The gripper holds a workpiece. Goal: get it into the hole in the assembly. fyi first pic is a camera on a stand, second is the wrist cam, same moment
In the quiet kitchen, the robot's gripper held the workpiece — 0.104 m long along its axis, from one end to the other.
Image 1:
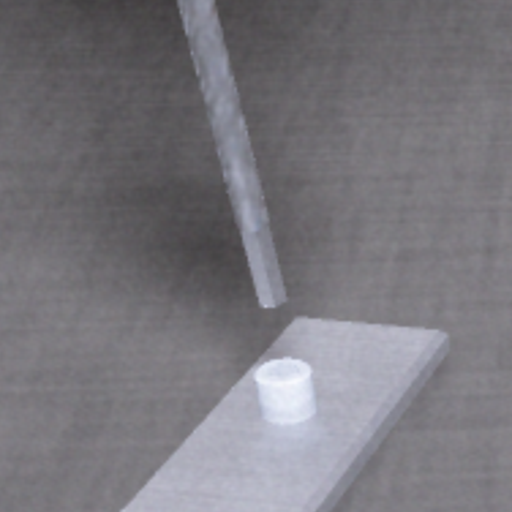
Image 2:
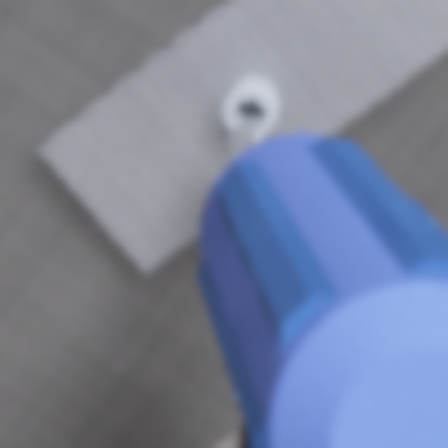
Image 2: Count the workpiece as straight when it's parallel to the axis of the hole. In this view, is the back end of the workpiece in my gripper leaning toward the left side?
No

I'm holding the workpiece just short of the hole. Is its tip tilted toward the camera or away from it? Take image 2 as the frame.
Away from the camera.

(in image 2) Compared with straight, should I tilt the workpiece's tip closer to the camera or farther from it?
Closer to the camera.

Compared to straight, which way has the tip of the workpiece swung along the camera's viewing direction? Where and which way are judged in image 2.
Away from the camera
